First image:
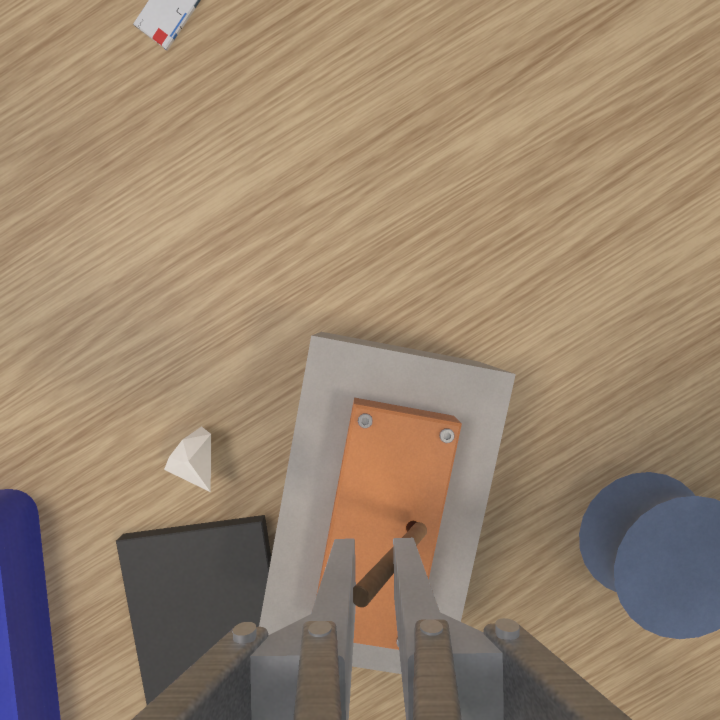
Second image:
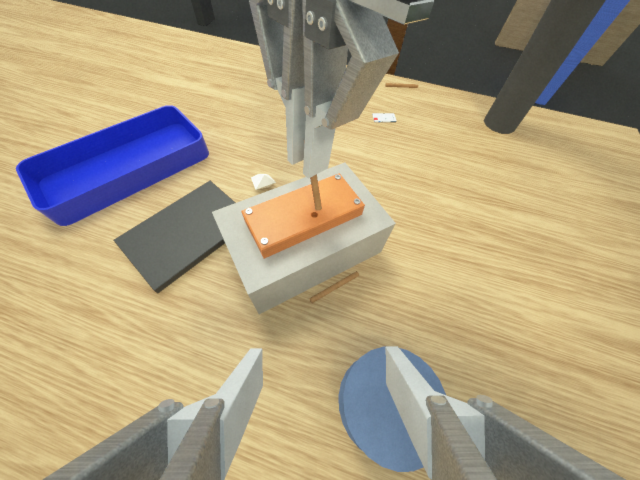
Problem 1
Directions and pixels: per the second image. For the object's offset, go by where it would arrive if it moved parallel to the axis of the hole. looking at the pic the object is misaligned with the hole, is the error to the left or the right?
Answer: to the right

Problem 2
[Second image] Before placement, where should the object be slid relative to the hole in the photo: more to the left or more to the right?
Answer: It should be slid more to the left.

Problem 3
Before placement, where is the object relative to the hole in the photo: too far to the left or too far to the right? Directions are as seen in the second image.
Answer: It's too far to the right.

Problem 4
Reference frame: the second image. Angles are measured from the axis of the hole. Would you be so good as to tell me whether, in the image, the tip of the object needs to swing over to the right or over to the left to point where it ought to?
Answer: It needs to swing 11° over to the left.

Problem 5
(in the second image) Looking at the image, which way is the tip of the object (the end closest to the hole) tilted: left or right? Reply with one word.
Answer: right

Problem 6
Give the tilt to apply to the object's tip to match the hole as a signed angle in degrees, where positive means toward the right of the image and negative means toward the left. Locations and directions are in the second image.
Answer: -11°

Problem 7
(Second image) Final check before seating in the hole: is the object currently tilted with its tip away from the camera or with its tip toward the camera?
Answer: It is tilted with its tip 24° toward the camera.

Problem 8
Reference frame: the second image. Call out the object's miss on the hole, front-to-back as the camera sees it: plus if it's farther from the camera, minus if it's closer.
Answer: +0.6 mm
